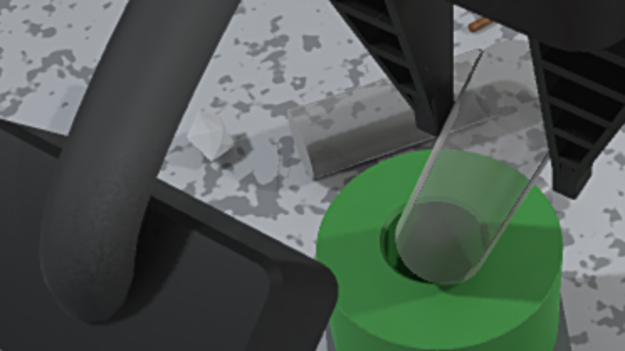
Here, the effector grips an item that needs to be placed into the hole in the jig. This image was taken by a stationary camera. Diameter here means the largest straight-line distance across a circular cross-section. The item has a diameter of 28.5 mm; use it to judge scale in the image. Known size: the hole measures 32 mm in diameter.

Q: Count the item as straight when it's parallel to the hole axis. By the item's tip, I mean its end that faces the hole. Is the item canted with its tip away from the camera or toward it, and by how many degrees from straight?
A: Tip away from the camera, 9°
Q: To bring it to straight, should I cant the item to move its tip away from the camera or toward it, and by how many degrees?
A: Tip toward the camera, 9°
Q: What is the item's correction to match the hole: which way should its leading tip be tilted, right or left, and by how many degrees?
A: Right, 17 degrees
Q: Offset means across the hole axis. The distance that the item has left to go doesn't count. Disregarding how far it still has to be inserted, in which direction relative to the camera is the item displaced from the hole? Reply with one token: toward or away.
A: toward
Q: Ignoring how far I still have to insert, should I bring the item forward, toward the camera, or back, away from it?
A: I should bring it back.
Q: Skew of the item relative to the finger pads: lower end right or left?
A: Left
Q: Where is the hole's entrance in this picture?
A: (434, 239)
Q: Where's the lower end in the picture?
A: (440, 244)
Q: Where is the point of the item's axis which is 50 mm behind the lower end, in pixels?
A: (487, 159)
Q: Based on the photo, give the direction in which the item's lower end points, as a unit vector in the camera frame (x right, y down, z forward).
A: [-0.32, 0.33, 0.89]
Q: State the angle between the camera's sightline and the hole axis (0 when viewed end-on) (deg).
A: 37°
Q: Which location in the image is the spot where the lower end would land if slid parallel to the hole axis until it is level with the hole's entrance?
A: (441, 258)
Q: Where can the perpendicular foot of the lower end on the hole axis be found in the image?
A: (433, 224)
